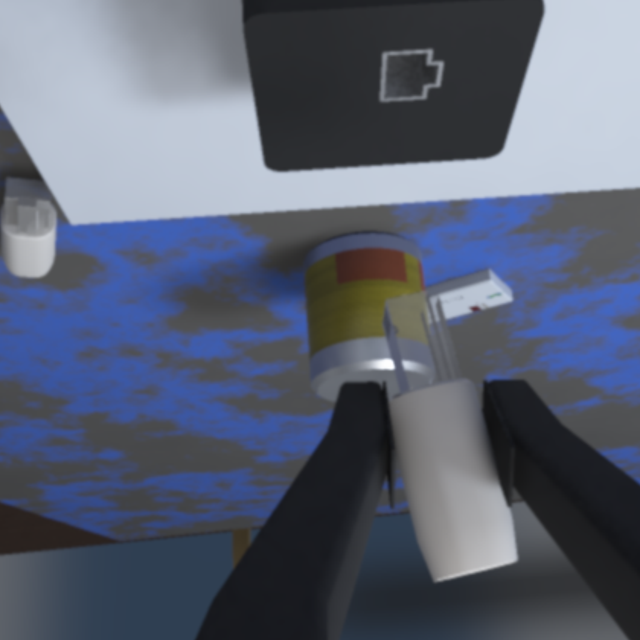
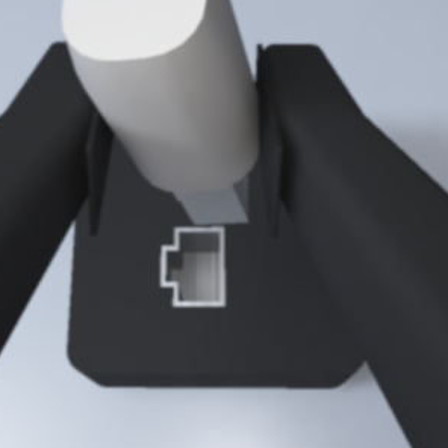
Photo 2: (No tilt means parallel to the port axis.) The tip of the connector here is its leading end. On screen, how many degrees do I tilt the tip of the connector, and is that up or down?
3.7°, up
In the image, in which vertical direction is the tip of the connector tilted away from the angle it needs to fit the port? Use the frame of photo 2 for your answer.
Down
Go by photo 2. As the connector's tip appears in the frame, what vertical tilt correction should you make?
Tip tilted up
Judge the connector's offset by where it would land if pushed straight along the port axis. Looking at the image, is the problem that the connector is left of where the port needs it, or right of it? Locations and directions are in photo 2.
It's right of it.
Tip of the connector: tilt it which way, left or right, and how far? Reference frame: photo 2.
9.0° to the left
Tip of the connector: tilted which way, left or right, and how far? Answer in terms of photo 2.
9.0° to the right
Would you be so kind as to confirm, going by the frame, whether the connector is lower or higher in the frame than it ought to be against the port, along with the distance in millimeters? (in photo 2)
Higher, 0.7 mm
